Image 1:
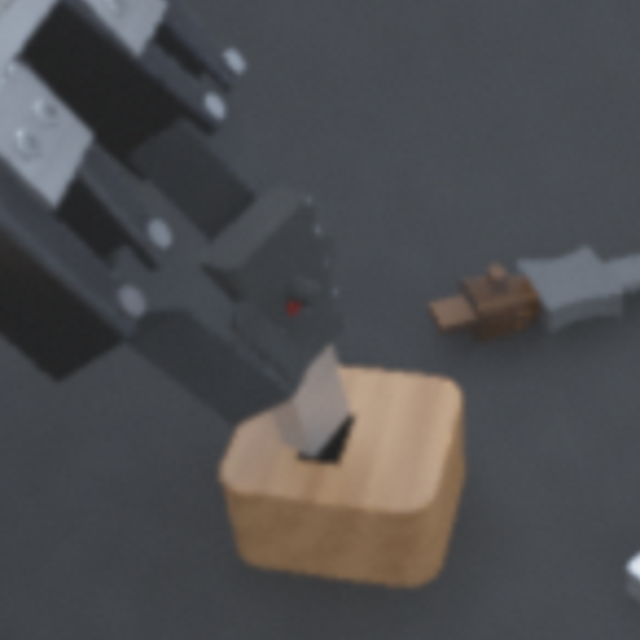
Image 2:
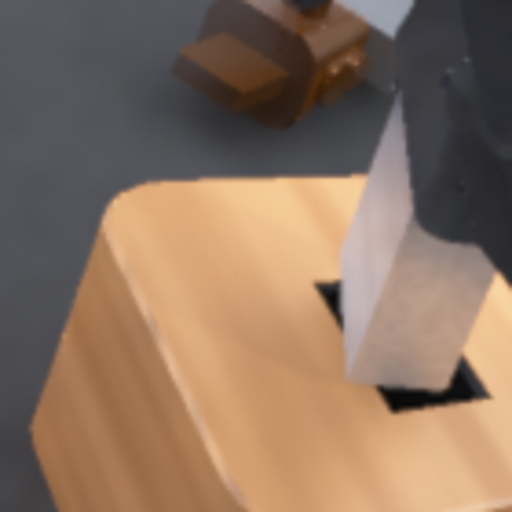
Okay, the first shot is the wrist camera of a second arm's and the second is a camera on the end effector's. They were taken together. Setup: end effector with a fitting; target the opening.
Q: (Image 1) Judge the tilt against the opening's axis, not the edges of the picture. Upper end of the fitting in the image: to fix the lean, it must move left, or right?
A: right
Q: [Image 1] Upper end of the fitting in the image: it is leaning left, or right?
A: left
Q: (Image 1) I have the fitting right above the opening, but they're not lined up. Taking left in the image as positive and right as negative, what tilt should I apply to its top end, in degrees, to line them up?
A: -7°
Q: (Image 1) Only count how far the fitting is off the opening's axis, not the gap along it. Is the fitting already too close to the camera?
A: No
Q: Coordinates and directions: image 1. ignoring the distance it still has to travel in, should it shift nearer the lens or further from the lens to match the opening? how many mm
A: nearer the lens, 0.7 mm
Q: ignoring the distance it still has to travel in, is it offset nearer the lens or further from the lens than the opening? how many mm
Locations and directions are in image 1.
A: further from the lens, 0.7 mm
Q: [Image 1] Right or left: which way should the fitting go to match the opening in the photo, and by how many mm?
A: Right, 1.6 mm
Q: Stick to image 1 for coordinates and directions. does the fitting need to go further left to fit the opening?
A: no
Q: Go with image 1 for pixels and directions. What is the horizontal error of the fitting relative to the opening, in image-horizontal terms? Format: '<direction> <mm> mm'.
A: left 1.6 mm
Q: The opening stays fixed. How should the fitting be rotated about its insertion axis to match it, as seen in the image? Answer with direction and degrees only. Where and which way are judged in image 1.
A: counterclockwise 20 degrees
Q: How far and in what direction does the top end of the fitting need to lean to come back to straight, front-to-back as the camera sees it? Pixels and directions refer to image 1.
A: 2° away from the camera
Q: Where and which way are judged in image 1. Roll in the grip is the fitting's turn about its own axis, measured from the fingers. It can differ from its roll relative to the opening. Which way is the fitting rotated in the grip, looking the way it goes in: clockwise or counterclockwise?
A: clockwise
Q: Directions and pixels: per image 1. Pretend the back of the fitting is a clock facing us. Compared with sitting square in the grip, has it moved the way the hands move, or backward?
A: It has moved the way the hands move, 26°.
